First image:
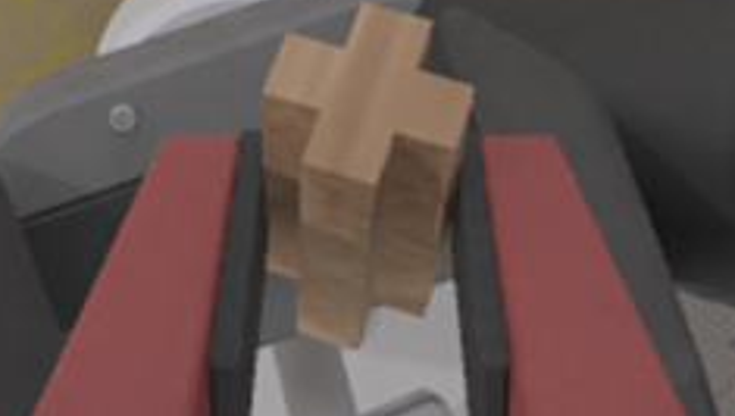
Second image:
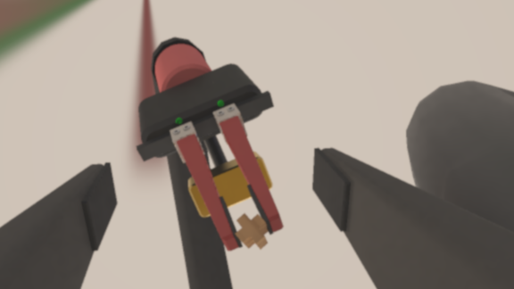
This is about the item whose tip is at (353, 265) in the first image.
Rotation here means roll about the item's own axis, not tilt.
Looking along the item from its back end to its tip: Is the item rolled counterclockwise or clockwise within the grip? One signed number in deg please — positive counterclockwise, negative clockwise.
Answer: -18

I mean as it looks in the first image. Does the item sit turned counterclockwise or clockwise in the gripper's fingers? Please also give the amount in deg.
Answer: 18° clockwise

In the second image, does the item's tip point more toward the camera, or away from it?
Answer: Toward

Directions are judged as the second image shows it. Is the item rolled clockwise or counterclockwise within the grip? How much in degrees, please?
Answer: 18° counterclockwise

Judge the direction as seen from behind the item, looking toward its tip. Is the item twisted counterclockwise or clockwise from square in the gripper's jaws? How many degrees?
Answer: 18° clockwise

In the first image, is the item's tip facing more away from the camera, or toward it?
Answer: Away
